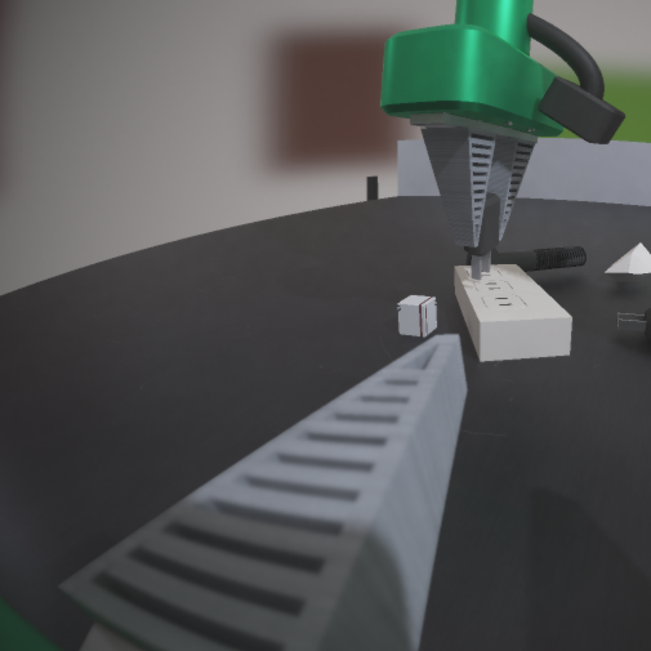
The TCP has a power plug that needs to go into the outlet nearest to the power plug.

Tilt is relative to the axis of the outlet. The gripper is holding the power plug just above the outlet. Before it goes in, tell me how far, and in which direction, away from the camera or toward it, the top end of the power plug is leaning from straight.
13 degrees, toward the camera
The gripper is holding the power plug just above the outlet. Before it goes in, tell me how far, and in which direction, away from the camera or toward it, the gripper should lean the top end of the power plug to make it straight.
13 degrees, away from the camera
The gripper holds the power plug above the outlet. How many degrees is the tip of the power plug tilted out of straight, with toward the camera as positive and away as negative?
-13°
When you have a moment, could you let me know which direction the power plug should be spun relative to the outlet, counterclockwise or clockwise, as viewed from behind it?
Counterclockwise
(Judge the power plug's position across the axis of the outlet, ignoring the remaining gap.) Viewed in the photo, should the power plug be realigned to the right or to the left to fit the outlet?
Right
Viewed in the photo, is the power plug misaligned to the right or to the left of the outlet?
Left
